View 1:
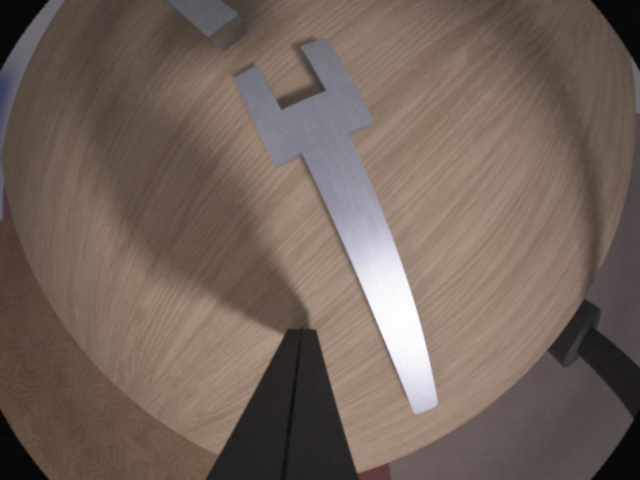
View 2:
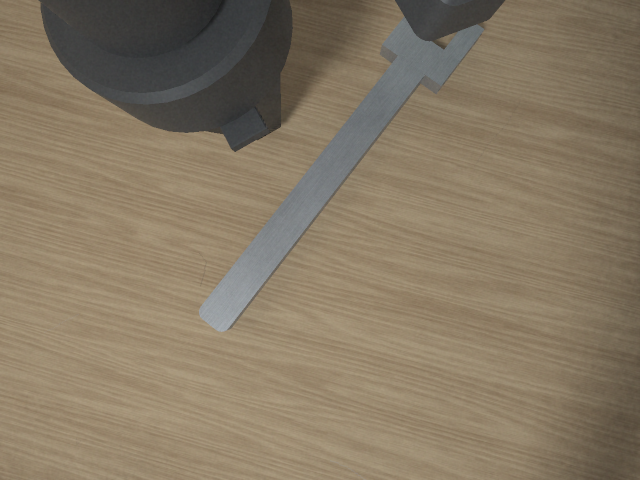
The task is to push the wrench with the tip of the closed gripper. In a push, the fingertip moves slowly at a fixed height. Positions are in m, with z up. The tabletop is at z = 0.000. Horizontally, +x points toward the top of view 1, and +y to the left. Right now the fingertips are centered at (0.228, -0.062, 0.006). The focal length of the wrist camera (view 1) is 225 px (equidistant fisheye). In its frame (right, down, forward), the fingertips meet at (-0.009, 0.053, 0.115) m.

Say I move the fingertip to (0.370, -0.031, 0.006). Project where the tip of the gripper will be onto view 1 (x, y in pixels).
(236, 64)

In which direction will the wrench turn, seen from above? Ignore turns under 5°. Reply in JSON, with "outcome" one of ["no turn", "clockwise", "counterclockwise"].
{"outcome": "no turn"}

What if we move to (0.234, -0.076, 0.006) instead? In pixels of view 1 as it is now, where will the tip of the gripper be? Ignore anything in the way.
(327, 329)

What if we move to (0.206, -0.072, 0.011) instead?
(321, 371)
